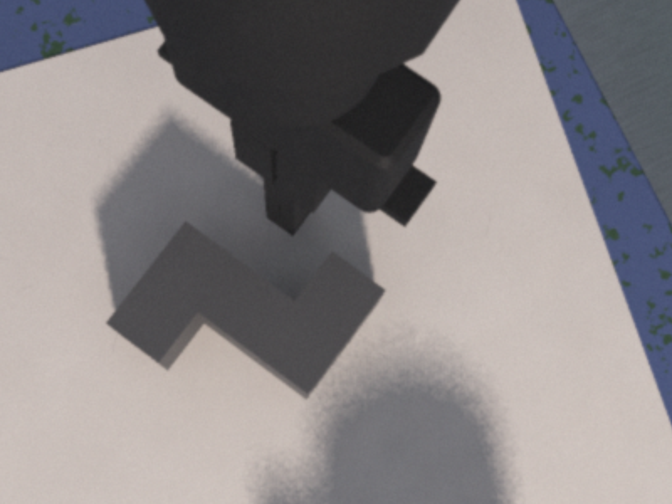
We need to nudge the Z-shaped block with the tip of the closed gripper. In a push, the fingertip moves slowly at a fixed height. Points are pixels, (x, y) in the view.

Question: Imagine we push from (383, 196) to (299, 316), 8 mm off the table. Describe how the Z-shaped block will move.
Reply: It slides, and turns clockwise by about 20° (seen from above).

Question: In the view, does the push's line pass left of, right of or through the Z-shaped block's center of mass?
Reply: Right of it

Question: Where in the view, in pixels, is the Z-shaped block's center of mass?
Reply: (247, 312)

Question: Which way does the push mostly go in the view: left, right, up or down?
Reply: down
